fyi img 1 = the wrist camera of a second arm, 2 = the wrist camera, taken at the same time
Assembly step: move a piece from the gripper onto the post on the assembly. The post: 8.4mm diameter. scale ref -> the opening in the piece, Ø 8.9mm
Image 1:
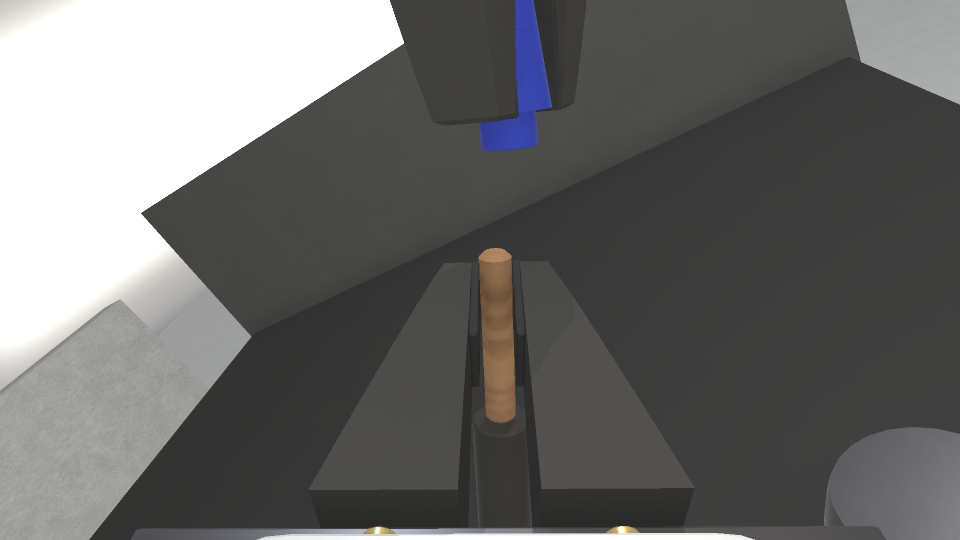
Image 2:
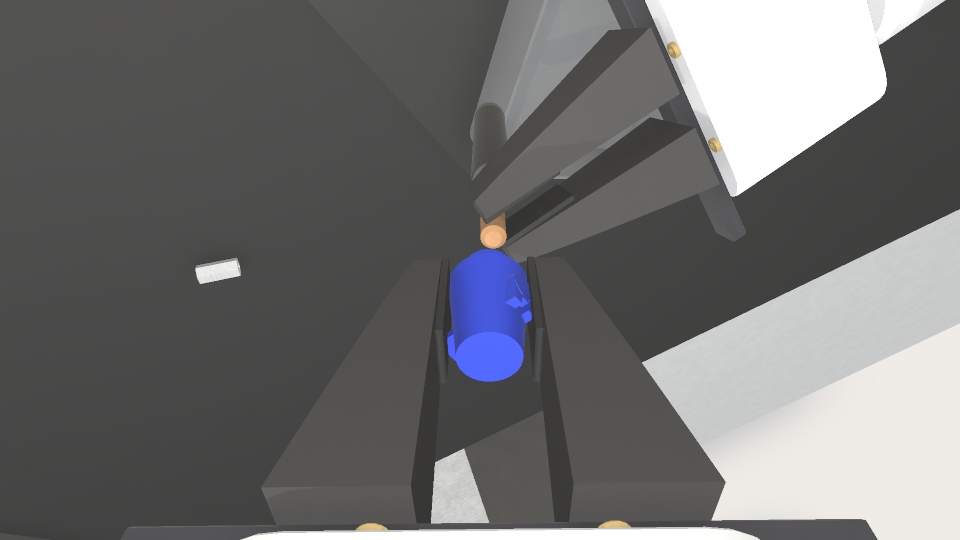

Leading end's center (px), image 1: [509, 147]
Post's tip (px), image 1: [494, 251]
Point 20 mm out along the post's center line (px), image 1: [491, 172]
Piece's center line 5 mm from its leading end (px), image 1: [507, 125]
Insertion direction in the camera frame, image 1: [0.04, 0.94, 0.34]
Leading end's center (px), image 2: [488, 269]
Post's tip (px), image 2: [493, 239]
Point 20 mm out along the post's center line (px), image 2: [494, 271]
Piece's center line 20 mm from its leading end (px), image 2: [488, 315]
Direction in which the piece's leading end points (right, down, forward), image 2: [0.00, -0.57, 0.82]
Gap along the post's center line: 25.8 mm
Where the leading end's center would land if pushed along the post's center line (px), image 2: [487, 227]
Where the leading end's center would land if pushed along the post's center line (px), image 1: [512, 251]

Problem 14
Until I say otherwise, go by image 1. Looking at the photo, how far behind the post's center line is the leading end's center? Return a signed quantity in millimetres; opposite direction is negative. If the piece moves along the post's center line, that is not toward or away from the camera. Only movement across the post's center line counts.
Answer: -0.5

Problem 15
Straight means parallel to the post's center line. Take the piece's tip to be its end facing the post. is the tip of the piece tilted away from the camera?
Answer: no

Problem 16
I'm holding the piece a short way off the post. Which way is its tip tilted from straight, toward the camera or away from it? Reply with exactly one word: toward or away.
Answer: toward

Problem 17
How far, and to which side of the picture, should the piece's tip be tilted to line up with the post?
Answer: 3.7° to the left

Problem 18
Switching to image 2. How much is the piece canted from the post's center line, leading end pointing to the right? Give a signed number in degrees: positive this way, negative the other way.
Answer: 0.0
